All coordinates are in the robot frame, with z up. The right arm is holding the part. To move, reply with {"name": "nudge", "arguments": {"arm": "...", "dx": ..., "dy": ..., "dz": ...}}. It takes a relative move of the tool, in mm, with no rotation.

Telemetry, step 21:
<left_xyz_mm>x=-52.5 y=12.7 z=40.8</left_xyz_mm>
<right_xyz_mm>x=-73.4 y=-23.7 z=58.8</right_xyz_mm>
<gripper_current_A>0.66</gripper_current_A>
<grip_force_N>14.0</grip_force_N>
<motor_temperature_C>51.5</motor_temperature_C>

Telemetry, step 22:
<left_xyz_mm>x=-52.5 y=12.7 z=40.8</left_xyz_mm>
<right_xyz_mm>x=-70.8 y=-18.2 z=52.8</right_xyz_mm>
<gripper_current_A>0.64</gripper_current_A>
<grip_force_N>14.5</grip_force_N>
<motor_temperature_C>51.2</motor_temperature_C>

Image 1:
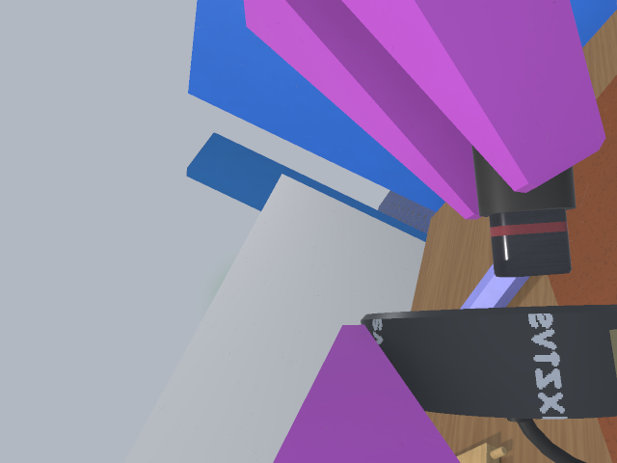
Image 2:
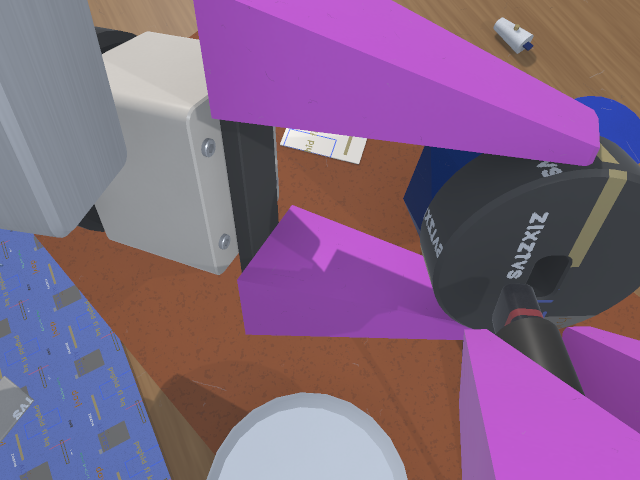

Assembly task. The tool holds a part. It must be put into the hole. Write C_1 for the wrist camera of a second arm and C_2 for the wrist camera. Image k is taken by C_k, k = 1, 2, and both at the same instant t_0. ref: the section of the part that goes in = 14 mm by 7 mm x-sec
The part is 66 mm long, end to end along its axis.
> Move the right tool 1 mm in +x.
{"name": "nudge", "arguments": {"arm": "right", "dx": 1.0, "dy": 0.0, "dz": 0.0}}
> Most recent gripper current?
0.64 A
